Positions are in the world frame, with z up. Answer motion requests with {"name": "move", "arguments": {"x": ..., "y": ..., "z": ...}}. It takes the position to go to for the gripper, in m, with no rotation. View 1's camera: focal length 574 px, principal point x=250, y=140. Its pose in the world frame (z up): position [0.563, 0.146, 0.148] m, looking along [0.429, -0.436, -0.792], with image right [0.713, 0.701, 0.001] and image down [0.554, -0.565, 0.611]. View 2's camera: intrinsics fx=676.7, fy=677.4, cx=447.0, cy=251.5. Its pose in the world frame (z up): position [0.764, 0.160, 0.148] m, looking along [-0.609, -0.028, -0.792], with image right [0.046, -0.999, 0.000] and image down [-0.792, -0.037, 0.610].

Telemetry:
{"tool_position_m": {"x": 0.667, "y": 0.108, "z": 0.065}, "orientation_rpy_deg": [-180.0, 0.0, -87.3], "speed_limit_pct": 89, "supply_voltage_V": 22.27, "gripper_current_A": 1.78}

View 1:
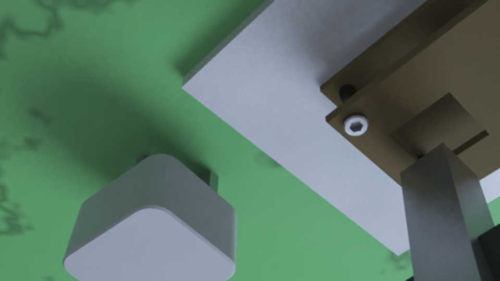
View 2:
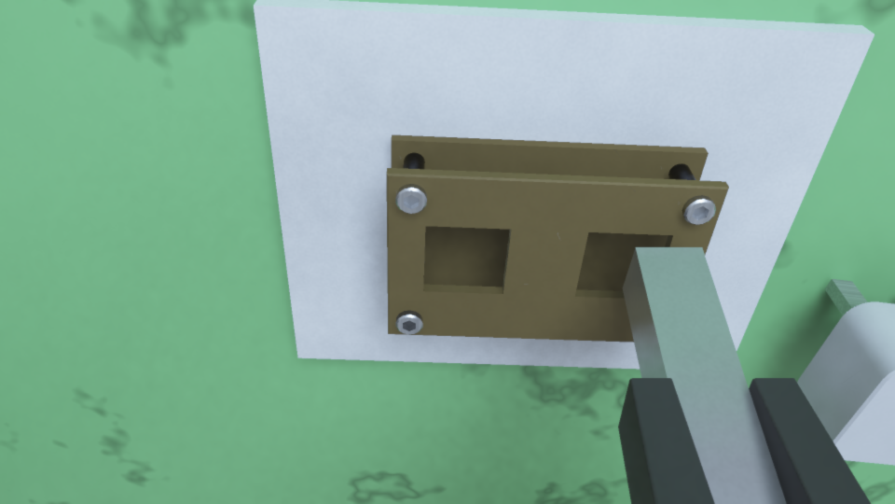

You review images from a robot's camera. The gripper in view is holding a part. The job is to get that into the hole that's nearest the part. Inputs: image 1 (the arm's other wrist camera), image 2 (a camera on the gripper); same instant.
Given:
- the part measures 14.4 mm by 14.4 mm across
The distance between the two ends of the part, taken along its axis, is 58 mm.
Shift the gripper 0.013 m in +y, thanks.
{"name": "move", "arguments": {"x": 0.667, "y": 0.121, "z": 0.065}}

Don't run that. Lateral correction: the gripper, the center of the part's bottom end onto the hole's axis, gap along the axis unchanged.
{"name": "move", "arguments": {"x": 0.661, "y": 0.114, "z": 0.065}}
